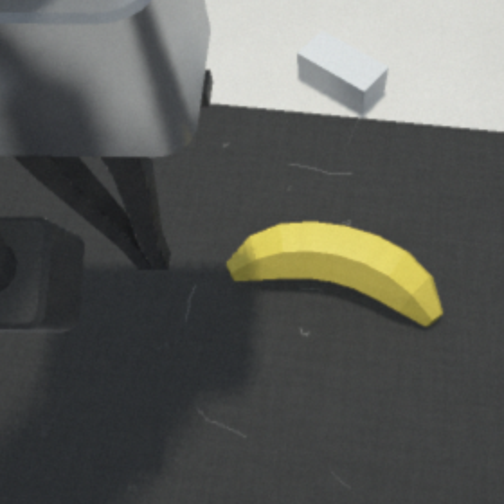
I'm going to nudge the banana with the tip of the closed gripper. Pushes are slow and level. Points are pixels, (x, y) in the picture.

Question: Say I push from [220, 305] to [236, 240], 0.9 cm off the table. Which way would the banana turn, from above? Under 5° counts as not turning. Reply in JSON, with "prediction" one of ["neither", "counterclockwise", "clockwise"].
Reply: {"prediction": "clockwise"}
